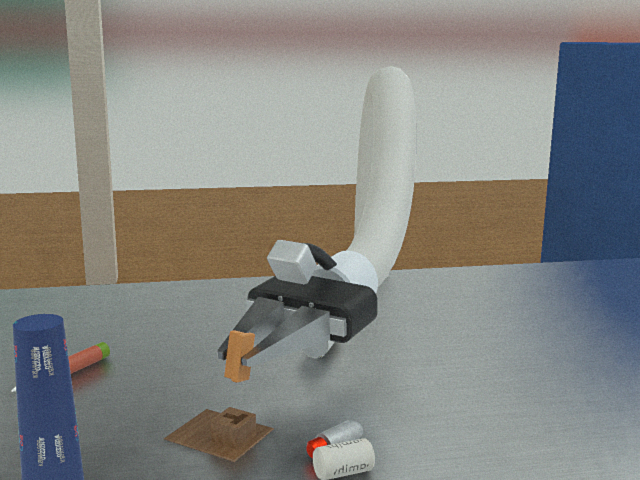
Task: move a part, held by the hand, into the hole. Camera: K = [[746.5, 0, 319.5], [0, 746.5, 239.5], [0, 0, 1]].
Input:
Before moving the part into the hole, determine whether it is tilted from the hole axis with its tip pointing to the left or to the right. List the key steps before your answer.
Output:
Tip at x=234, y=379
30 mm back along its center line: x=239, y=344
If it were straight, that would be at x=233, y=346
The difference has a component of 5.3 px to the right
At about 1.2 px/mm, that's 5.3 / 1.2 = 4.4 mm
Its upper end leans asin(4.4 / 30) = 8° that way, so its tip points to the left
Answer: Left
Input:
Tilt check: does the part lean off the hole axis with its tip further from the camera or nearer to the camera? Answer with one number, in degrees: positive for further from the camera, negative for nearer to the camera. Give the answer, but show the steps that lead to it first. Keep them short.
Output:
Tip at x=234, y=379
30 mm back along its center line: x=239, y=344
If it were straight, that would be at x=233, y=346
The difference has a component of 2.6 px further from the camera
At about 0.47 px/mm, that's 2.6 / 0.47 = 5.5 mm
Its upper end leans asin(5.5 / 30) = 11° that way, so its tip points nearer to the camera
Answer: -11
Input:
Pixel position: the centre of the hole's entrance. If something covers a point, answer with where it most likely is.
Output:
x=233, y=417
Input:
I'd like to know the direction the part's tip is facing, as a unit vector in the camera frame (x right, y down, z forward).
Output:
[-0.13, 0.99, 0.06]
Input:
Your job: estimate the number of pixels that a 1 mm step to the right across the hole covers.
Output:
1.2
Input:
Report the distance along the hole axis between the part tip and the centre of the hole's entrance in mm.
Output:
37.1 mm
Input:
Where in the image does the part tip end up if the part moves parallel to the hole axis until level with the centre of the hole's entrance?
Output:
x=235, y=418
